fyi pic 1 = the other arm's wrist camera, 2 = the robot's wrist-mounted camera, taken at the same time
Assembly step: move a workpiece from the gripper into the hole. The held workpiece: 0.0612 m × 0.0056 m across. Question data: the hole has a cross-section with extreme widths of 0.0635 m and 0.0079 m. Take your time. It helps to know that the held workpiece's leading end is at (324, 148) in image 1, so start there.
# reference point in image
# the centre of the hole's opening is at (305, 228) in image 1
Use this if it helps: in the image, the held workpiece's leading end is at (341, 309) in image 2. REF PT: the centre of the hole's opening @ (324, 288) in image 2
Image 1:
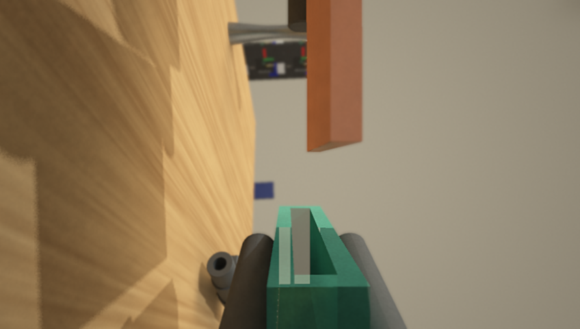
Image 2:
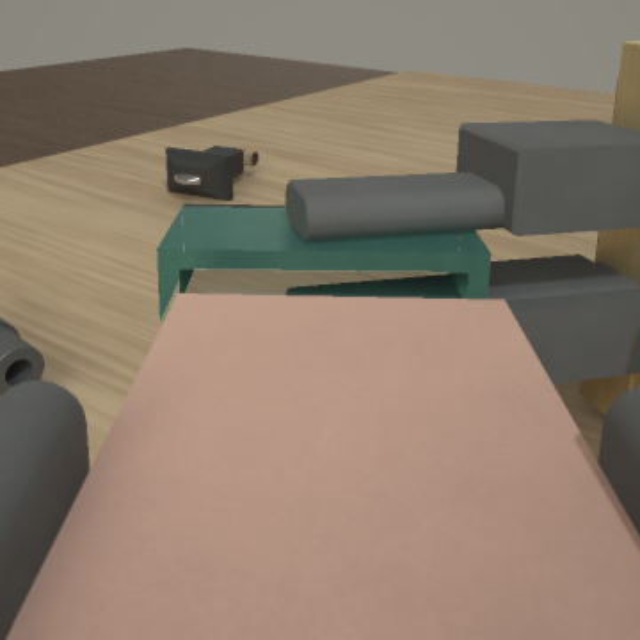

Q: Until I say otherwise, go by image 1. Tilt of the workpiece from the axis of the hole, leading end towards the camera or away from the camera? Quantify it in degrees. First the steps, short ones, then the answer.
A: If it were straight, the workpiece would be seen about 91° from end-on
It's seen about 92° from end-on
Its tail end leans 92 - 91 = 1° away from the camera, so its leading end points towards the camera
Answer: 1° towards
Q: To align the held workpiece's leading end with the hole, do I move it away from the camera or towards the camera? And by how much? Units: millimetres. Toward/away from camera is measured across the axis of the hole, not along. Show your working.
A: Image 1: leading end at (324, 148), hole at (305, 228)
Image 2: leading end at (341, 309), hole at (324, 288)
Let g be the gap along the axis, d the offset away from image 1's camera, and s the offset to the right in image 1
s ≈ 5.4 mm
In image 1 it looks 21.9 mm out along the axis: 0.97 g + 0.25 d - 0.01 s = 21.9
In image 2 it looks 3.0 mm across the axis (right is positive): -0.99 d + 0.16 s = 3.0
Solving: g = 23.2 mm, d = -2.2 mm
Answer: 2.2 mm away
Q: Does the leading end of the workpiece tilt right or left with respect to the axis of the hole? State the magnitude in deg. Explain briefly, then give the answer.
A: Leading end at (324, 148)
30 mm back along its center line: (323, 42)
If it were straight, that would be at (324, 41)
The difference has a component of 0.4 px left
At about 3.57 px/mm, that's 0.4 / 3.57 = 0.1 mm
Its tail end leans asin(0.1 / 30) = 0° that way
Answer: 0°
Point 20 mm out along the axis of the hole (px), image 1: (305, 160)
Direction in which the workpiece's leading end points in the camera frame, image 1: [0.00, 1.00, 0.00]
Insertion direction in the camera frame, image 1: [0.00, 1.00, 0.02]
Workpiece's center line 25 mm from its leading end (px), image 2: (344, 376)
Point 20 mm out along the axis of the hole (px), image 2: (326, 327)
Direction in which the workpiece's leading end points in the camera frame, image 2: [-0.01, -0.27, 0.96]
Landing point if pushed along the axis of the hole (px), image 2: (337, 266)
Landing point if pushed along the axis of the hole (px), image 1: (323, 231)
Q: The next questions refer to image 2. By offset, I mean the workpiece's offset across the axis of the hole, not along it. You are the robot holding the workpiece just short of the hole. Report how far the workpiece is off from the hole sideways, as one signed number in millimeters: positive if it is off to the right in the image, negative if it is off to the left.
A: +3.1 mm
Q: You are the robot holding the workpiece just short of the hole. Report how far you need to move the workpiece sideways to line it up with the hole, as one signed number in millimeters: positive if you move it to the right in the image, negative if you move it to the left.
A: -3.1 mm
